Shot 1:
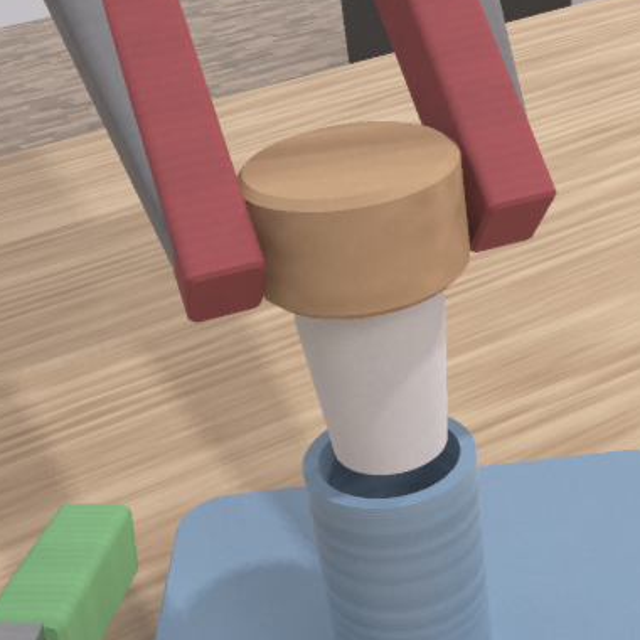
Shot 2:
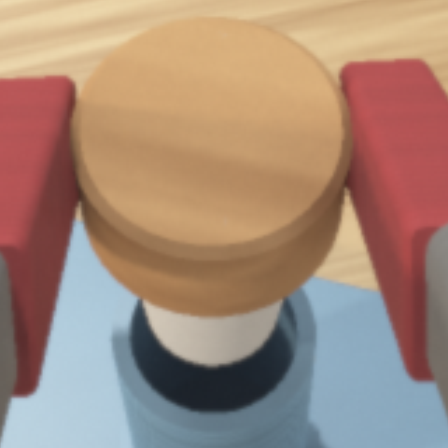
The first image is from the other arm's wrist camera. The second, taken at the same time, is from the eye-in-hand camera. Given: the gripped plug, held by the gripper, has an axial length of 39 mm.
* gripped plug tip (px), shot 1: [390, 440]
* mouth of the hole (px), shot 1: [388, 455]
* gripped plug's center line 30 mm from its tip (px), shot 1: [357, 231]
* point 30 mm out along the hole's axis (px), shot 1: [361, 252]
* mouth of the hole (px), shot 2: [213, 332]
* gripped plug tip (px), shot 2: [212, 302]
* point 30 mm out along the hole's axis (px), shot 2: [206, 212]
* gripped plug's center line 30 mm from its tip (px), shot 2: [211, 175]
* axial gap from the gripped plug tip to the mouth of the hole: 3.6 mm
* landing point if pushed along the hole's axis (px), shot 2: [213, 315]
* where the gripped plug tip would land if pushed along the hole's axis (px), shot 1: [393, 463]
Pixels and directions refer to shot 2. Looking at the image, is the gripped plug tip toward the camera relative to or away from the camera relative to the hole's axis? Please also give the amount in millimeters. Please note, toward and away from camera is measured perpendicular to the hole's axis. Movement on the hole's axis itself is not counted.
away, 2.1 mm
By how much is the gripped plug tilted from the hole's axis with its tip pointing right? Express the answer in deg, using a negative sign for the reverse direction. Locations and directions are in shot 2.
-1.1
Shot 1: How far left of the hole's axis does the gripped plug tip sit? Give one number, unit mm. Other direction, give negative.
-0.5
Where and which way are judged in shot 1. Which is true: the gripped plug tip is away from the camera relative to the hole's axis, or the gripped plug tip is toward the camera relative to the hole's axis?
toward
